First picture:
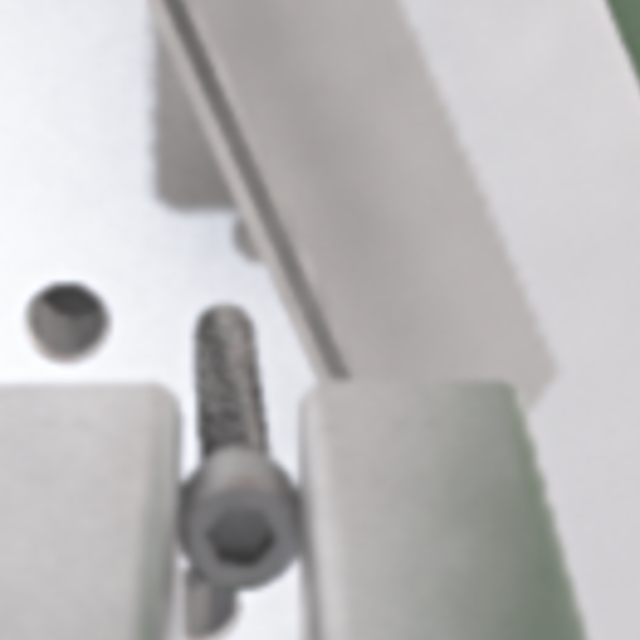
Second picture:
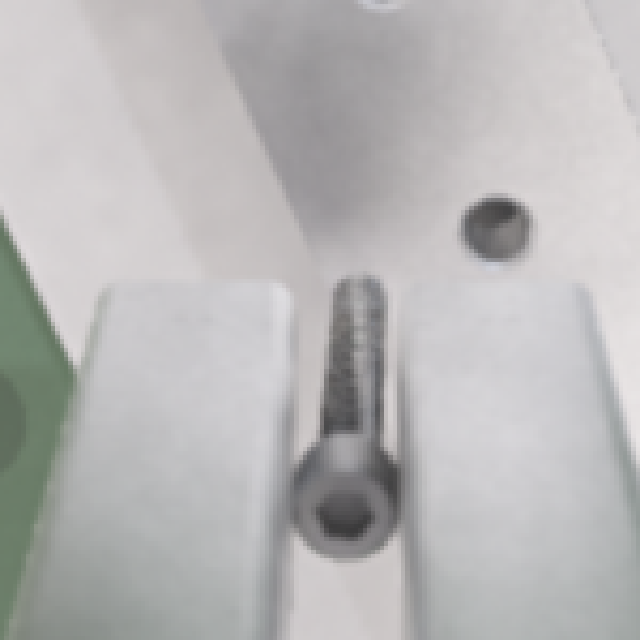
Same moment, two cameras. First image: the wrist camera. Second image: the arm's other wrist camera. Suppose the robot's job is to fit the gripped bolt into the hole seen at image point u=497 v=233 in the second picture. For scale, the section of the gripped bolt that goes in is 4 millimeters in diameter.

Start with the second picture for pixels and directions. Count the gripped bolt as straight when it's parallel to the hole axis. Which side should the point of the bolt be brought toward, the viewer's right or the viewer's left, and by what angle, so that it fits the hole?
The viewer's left, 2°

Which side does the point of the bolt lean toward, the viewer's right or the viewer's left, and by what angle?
The viewer's right, 2°

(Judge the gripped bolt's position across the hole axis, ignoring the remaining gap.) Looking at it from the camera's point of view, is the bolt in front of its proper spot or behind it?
behind

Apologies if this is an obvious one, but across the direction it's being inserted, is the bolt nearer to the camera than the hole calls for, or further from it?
further

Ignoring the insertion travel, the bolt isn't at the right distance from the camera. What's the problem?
It's too far from the camera.

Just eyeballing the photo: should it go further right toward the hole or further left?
It should go further right.

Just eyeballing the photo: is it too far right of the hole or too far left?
It's too far left.
